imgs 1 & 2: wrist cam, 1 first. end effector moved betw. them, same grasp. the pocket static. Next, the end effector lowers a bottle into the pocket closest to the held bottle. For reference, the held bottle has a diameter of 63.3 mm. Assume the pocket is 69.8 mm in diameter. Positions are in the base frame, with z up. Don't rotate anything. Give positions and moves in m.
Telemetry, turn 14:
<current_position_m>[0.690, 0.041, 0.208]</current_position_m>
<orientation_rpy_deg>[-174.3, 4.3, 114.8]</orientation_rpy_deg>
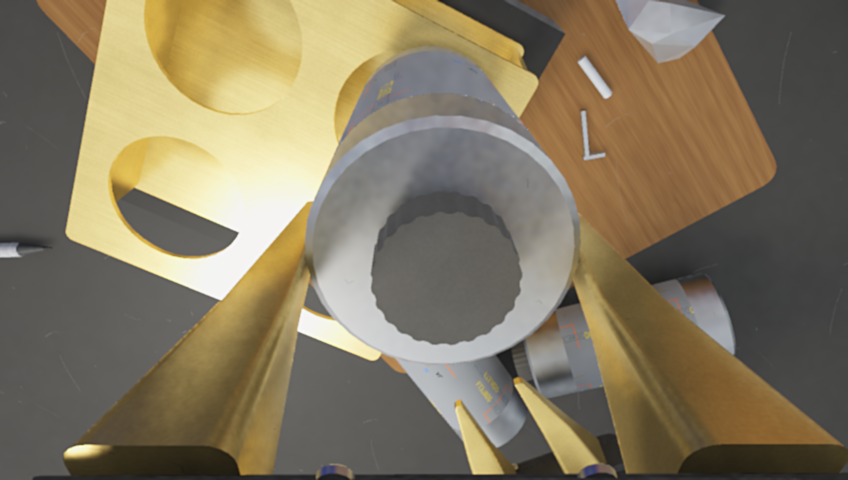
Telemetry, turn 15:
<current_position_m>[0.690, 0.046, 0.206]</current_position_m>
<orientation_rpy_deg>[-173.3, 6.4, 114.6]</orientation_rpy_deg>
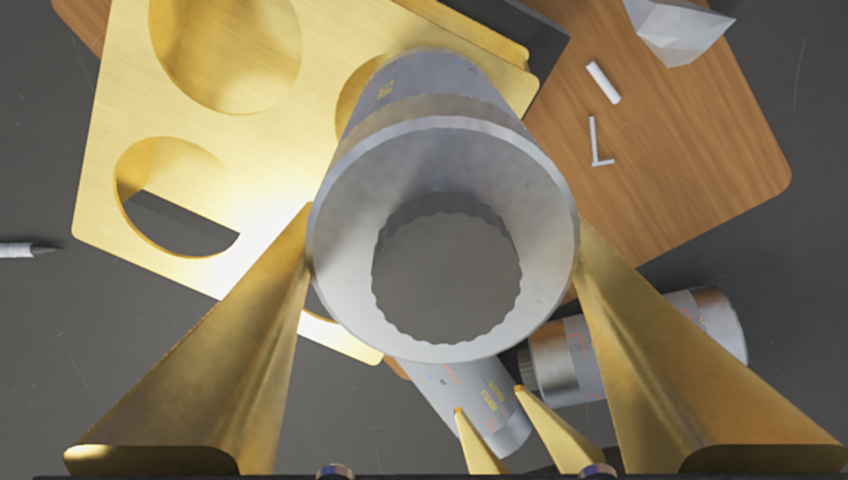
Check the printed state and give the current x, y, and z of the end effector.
[0.690, 0.046, 0.206]
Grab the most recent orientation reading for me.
[-173.3, 6.4, 114.6]
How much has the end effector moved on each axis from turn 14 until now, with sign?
[0.000, 0.005, -0.002]
